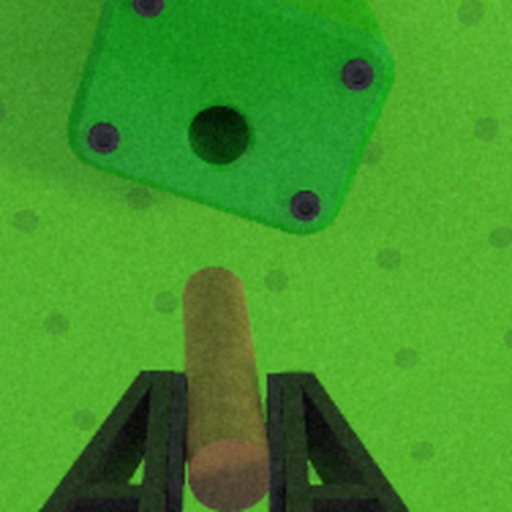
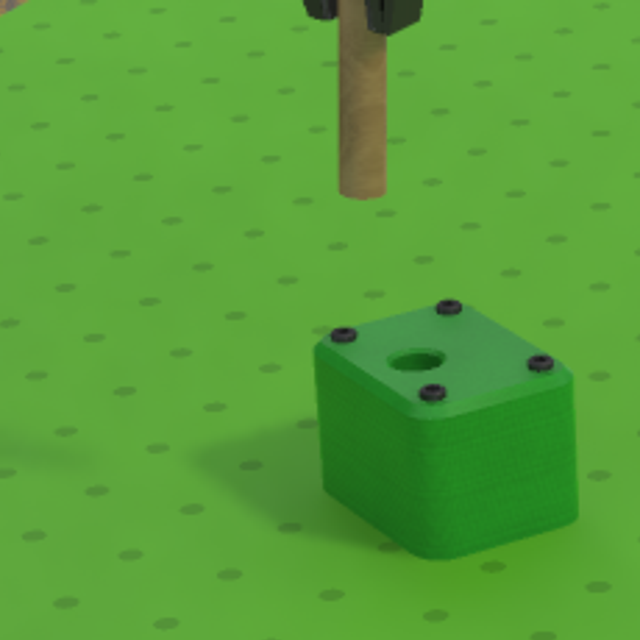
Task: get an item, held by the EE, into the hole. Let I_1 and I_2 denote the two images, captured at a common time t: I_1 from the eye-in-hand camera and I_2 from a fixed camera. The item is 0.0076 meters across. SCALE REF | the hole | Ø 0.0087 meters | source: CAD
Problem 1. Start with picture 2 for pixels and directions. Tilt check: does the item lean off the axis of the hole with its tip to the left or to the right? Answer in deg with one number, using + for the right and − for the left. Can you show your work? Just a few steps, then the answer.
Tip at (362, 191)
30 mm back along its center line: (362, 6)
If it were straight, that would be at (350, 7)
The difference has a component of 12.1 px to the right
At about 6.48 px/mm, that's 12.1 / 6.48 = 1.9 mm
Its back end leans asin(1.9 / 30) = 4° that way, so its tip points to the left
Answer: -4
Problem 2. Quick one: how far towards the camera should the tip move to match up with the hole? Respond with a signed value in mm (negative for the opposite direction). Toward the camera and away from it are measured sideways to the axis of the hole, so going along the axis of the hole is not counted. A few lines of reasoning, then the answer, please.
Picture 2: tip at (362, 191), hole at (416, 359)
Picture 1: tip at (213, 295), hole at (218, 137)
Let g be the gap along the axis, d the offset away from picture 2's camera, and s the offset to the right in picture 2
s ≈ -6.9 mm
In picture 2 it looks 26.9 mm out along the axis: 0.92 g + 0.39 d = 26.9
In picture 1 it looks 18.9 mm out along the axis: 0.3 g - 0.68 d - 0.67 s = 18.9
Solving: g = 32.1 mm, d = -6.8 mm
Answer: -6.8
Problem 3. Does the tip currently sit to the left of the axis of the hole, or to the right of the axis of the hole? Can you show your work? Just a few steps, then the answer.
Tip at (362, 191), hole at (416, 359)
Gap along the axis ≈ 32.1 mm
Pushed straight in, it lands at (375, 378)
Its miss has a component of 42.1 px to the left
Scale that way ≈ 6.13 px/mm
Offset = 42.1 / 6.13 = 6.9 mm
Answer: Left
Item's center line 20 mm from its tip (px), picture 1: (220, 366)
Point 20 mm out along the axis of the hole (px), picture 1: (217, 185)
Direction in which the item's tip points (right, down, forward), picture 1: [-0.07, -0.38, 0.92]
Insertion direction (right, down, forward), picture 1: [-0.02, -0.41, 0.91]
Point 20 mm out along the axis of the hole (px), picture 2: (409, 244)
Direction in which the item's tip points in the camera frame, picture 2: [-0.02, 0.87, 0.49]
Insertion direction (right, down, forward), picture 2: [0.04, 0.87, 0.49]
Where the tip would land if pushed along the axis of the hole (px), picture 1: (217, 203)
